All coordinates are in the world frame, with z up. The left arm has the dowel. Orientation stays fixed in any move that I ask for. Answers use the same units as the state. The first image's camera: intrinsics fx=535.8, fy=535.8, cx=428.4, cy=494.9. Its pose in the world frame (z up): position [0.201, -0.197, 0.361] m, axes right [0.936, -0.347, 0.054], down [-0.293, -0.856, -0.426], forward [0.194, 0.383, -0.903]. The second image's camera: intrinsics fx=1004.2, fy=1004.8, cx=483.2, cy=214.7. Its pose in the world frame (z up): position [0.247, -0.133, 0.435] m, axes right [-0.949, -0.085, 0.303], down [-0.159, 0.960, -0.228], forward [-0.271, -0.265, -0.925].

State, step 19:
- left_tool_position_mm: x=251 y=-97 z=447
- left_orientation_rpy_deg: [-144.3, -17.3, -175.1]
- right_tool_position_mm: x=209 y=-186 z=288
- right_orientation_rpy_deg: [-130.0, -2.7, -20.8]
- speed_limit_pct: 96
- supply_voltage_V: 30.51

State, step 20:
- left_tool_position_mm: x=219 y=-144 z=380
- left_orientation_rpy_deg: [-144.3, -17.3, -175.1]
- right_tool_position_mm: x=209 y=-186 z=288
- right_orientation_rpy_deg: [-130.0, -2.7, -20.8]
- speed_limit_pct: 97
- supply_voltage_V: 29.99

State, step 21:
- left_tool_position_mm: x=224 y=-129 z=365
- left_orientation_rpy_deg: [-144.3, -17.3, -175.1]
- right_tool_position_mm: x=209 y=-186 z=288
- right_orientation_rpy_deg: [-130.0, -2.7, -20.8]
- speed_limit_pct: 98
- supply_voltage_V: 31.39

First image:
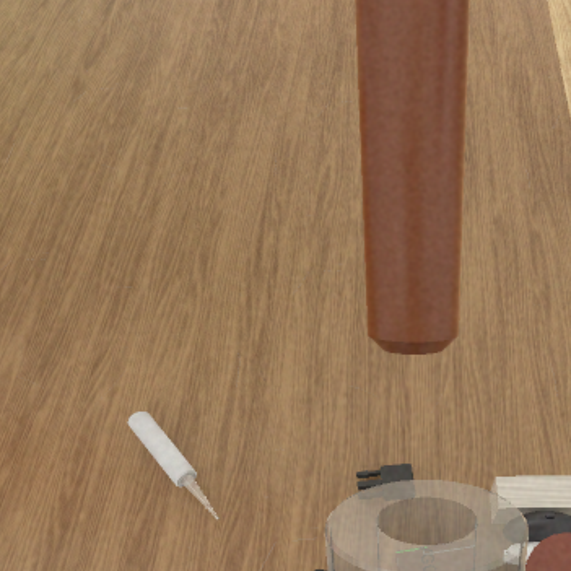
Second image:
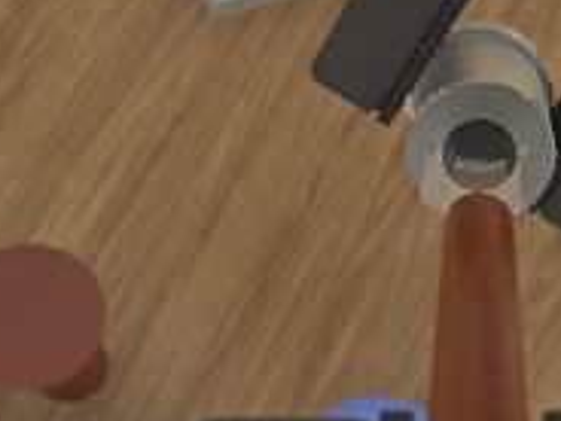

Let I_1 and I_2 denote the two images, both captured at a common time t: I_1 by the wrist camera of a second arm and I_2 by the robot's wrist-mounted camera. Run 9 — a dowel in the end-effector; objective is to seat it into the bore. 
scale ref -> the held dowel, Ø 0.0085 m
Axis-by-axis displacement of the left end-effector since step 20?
x=5 y=15 z=-15
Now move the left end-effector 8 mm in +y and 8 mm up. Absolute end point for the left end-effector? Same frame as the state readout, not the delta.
x=224 y=-121 z=373
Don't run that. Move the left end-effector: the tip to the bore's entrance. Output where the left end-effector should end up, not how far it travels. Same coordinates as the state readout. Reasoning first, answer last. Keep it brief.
Now at x=224 y=-129 z=365
Move by x=-3 y=-12 z=-12
x: 224 - 3 = 221
y: -129 - 12 = -141
z: 365 - 12 = 353
Answer: x=221 y=-141 z=353
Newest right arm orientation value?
[-130.0, -2.7, -20.8]
